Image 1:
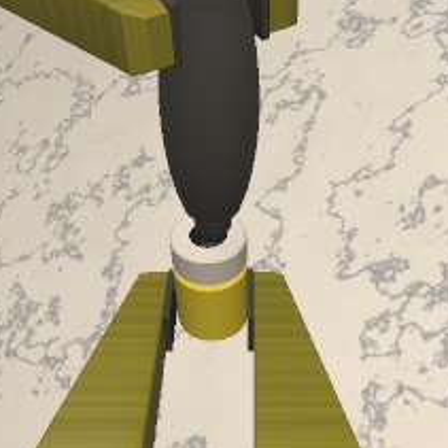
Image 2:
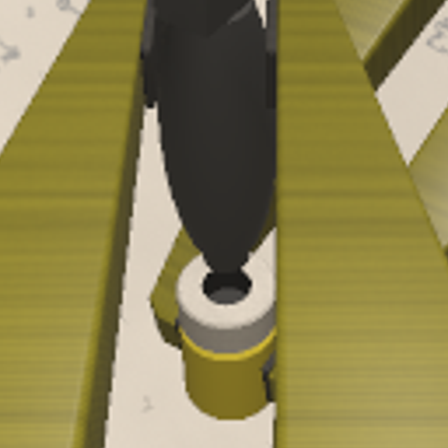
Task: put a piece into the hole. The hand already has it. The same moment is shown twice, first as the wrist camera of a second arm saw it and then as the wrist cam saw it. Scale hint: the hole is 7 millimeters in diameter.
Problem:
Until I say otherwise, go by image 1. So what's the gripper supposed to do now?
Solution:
Move the piece 1 mm left and 2 mm farther from the camera. Then guide it straight in.
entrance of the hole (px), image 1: (208, 234)
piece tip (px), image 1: (212, 225)
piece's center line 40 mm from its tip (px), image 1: (207, 17)
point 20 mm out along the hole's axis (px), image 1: (202, 145)
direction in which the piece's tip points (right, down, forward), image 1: [-0.04, 0.67, 0.75]
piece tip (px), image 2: (226, 255)
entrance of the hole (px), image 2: (226, 285)
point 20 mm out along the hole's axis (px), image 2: (221, 186)
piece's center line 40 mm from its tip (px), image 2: (213, 28)
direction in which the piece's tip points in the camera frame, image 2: [0.02, 0.80, 0.60]
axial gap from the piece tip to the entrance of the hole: 4 mm
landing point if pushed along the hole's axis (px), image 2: (227, 273)
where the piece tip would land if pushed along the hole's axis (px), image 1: (213, 241)

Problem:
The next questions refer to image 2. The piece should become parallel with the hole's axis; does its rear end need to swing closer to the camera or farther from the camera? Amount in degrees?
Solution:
closer, 2°

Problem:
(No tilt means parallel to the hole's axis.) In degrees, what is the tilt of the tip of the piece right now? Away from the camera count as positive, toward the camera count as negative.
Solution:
-2°
